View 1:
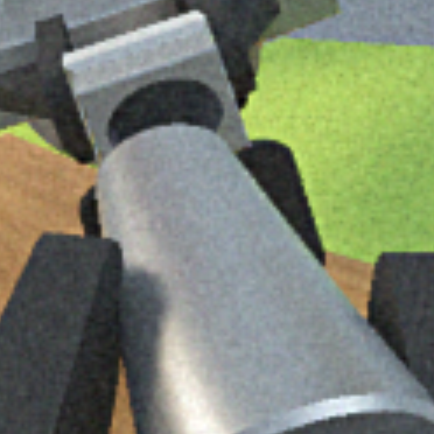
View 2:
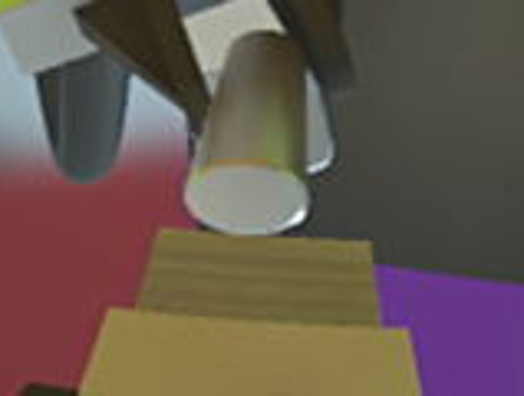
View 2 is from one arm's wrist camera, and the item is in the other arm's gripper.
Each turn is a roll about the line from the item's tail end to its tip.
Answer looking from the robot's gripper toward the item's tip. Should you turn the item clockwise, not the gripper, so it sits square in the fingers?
Yes

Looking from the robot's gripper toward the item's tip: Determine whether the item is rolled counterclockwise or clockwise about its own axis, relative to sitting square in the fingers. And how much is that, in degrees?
Counterclockwise, 20 degrees

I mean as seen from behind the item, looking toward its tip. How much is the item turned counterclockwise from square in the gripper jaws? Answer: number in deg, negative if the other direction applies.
20

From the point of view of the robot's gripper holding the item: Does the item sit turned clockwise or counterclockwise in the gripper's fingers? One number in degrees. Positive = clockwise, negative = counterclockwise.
-20
